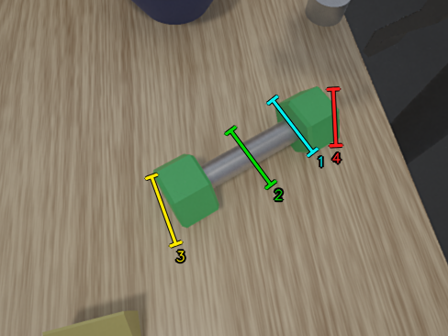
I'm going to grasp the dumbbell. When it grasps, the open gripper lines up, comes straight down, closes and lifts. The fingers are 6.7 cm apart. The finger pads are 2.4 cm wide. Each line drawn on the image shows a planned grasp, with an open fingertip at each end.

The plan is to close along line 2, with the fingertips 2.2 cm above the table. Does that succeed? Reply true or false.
true
